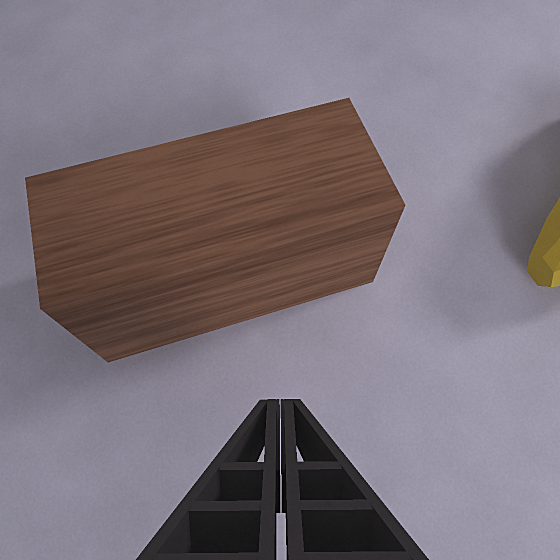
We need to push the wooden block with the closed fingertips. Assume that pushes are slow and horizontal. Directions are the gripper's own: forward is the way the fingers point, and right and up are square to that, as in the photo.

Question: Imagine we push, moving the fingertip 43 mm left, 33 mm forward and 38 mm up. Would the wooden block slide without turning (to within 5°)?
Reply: No.
